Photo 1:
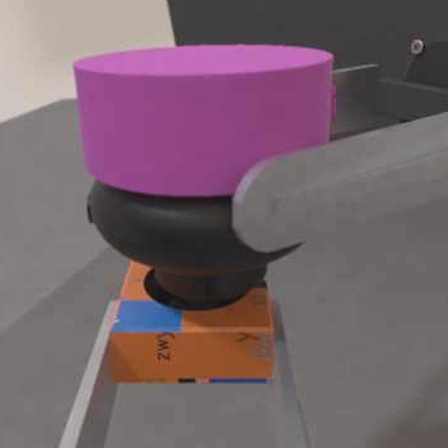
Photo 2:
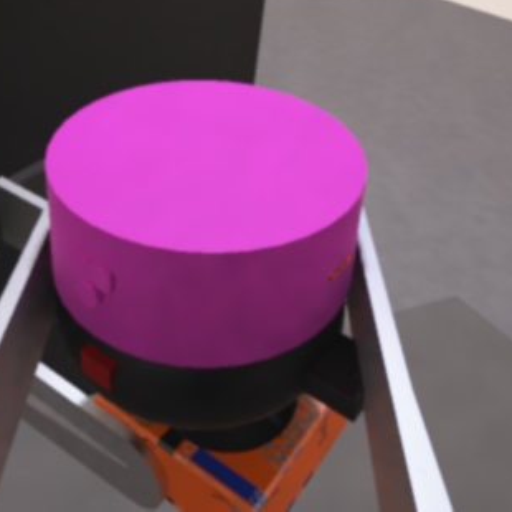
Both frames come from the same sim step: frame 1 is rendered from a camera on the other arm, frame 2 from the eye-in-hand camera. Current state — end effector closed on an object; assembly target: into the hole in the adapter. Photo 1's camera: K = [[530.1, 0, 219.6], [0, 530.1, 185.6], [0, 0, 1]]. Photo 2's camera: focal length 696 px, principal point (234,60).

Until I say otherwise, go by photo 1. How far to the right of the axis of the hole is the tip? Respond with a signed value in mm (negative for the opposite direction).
4
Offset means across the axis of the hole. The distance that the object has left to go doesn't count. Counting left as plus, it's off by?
-4 mm
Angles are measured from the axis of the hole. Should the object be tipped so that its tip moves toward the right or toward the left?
Its tip should move toward the left.
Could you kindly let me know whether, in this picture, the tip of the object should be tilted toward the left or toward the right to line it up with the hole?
The tip should be tilted toward the left.
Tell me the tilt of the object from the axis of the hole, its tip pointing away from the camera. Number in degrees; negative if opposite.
-1
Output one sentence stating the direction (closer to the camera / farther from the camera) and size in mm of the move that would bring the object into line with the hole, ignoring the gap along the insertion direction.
Move it 6 mm farther from the camera.
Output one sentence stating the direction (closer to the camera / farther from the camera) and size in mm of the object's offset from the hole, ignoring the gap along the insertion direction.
The object is 6 mm closer to the camera.
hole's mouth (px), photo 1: (198,279)
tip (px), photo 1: (211,271)
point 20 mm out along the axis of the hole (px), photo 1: (197,213)
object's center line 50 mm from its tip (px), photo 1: (204,80)
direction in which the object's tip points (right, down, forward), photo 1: [0.03, 0.94, 0.34]
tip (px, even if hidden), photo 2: (199,369)
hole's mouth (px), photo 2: (229,389)
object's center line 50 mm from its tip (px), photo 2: (207,173)
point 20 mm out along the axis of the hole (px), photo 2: (230,321)
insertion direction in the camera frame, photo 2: [-0.02, 0.91, 0.42]
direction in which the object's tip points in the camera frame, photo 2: [-0.05, 0.91, 0.41]
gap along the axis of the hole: 6 mm
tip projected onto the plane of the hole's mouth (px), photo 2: (199,388)
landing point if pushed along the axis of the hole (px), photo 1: (211,290)
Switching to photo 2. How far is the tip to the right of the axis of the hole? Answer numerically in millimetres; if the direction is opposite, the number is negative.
-7
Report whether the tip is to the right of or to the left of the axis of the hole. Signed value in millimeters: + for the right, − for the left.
-7
